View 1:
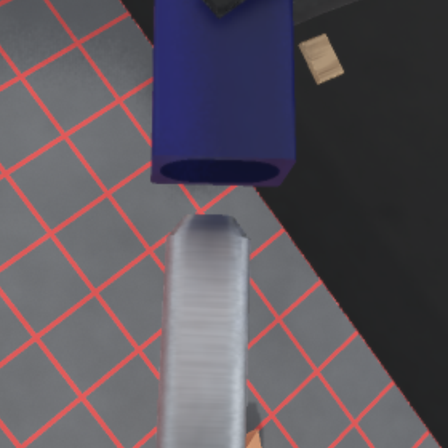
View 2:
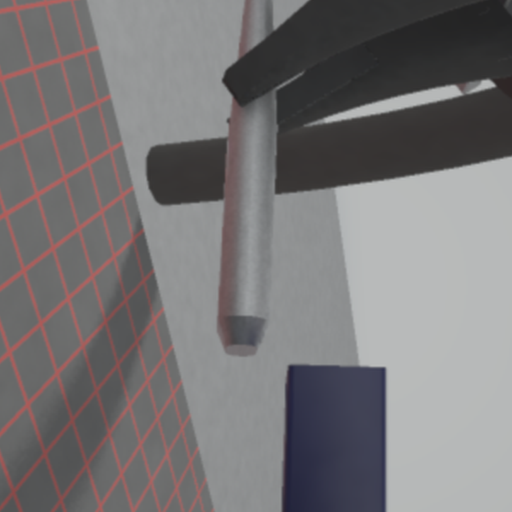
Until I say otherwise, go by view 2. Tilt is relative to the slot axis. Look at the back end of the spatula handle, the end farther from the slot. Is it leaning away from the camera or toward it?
Away
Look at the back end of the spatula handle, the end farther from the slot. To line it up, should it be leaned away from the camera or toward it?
Toward it
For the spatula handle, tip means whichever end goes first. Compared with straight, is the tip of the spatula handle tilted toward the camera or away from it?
The tip is tilted 2° toward the camera.
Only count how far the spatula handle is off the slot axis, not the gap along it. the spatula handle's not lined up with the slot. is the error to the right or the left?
to the left
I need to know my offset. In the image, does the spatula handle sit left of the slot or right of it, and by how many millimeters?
Left of it, 14.9 mm
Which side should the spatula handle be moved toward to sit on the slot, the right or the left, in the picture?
right
